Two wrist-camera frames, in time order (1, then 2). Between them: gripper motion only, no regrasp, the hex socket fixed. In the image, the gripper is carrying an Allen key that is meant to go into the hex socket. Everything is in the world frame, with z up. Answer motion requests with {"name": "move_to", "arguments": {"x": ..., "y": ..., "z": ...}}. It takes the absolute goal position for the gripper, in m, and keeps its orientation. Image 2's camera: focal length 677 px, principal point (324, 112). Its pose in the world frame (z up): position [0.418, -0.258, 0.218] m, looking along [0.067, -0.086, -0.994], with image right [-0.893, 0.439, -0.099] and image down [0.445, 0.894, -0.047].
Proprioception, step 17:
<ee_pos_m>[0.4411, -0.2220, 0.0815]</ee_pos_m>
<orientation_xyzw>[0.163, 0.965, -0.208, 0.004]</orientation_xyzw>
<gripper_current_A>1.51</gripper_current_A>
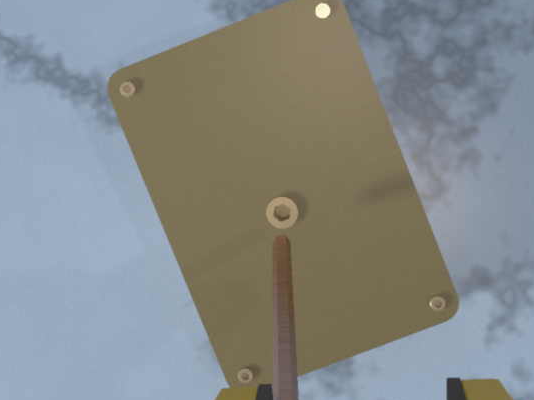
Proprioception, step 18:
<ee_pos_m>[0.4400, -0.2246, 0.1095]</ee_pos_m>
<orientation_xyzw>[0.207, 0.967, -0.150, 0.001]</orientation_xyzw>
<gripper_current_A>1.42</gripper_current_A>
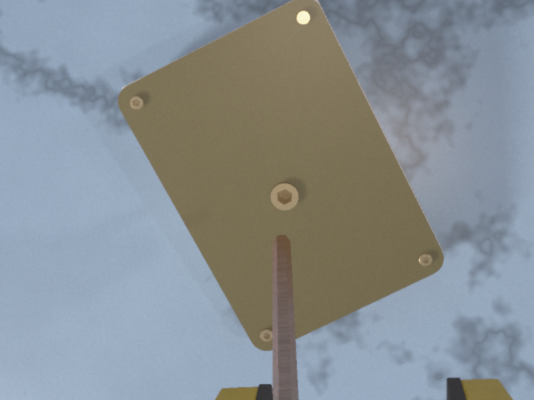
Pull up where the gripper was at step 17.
[0.4411, -0.2220, 0.0815]
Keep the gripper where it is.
{"name": "move_to", "arguments": {"x": 0.4400, "y": -0.2246, "z": 0.1095}}
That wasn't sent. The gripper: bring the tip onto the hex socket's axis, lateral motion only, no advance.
{"name": "move_to", "arguments": {"x": 0.4405, "y": -0.2255, "z": 0.1097}}
